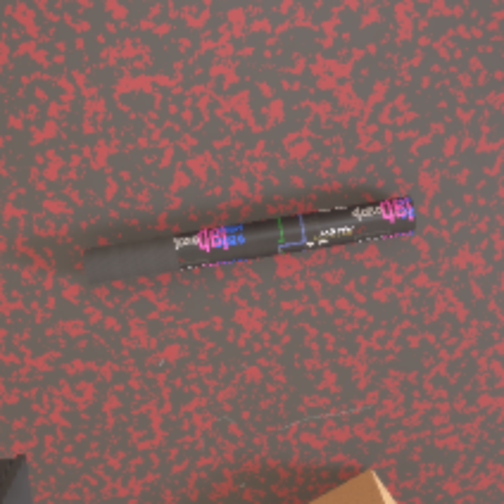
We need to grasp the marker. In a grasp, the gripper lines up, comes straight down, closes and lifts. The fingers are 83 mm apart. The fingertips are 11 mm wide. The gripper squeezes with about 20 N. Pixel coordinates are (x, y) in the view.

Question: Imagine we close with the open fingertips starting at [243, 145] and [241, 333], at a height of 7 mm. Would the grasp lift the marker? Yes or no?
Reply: Yes
